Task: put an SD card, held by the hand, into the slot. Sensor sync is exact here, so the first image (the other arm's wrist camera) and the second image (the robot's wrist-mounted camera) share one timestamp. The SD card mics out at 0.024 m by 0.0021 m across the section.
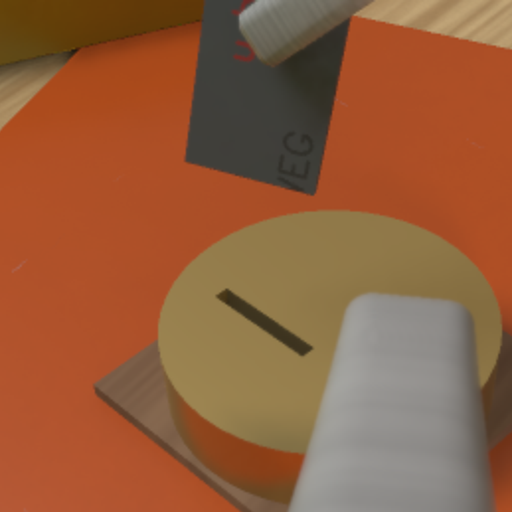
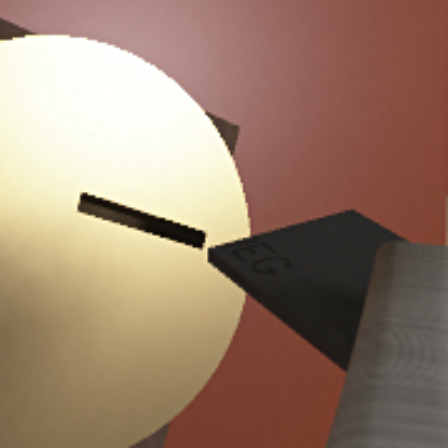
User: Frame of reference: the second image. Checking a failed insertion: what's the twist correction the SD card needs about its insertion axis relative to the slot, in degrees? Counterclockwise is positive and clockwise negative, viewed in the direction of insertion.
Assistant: -29.7°

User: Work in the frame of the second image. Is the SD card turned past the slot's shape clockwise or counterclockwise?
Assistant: counterclockwise

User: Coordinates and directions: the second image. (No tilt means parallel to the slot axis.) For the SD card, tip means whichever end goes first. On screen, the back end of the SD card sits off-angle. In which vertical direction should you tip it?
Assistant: Up

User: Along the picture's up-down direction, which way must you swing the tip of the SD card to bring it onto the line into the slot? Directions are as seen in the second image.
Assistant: Downward

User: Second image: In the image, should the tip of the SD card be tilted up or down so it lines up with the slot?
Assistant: down
